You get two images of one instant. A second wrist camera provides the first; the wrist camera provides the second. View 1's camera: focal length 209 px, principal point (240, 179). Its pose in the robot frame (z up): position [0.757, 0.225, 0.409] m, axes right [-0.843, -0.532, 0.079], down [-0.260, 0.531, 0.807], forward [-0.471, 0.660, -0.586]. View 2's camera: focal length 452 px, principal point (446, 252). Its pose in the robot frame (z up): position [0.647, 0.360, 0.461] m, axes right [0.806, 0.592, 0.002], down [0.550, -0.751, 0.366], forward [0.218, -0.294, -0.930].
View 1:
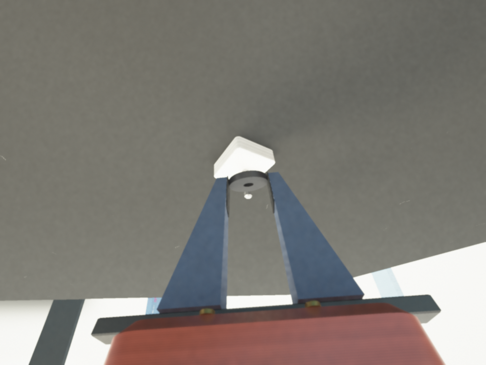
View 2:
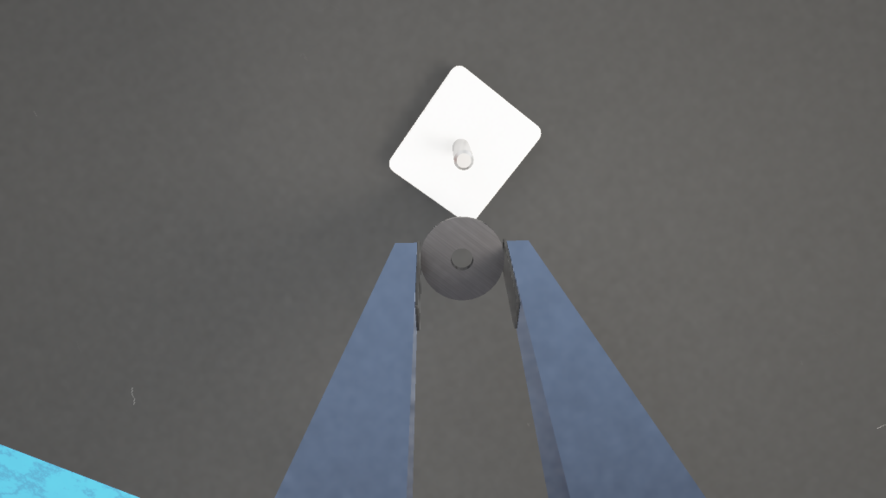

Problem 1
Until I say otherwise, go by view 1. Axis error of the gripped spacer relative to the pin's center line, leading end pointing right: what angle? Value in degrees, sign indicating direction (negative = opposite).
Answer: -2
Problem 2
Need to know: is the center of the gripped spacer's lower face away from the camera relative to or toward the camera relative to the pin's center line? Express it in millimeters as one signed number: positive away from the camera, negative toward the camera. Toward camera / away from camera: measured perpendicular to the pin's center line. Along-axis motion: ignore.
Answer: -30.8
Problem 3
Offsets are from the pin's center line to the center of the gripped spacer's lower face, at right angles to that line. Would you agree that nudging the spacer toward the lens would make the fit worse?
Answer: Yes
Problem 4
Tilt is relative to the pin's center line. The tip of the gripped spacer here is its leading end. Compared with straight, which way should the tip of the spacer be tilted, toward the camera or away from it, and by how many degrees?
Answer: Away from the camera, 13°
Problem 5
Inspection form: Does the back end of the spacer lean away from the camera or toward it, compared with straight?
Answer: The back end leans 13° away from the camera.
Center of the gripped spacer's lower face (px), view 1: (247, 178)
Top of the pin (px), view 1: (248, 197)
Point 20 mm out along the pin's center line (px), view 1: (251, 219)
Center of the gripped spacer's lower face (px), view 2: (461, 257)
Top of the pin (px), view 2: (463, 160)
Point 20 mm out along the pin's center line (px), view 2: (466, 173)
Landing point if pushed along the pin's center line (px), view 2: (461, 253)
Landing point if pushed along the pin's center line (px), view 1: (247, 174)
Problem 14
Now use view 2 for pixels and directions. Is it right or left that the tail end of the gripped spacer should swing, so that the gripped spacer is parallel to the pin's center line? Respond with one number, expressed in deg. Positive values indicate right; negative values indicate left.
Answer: 0
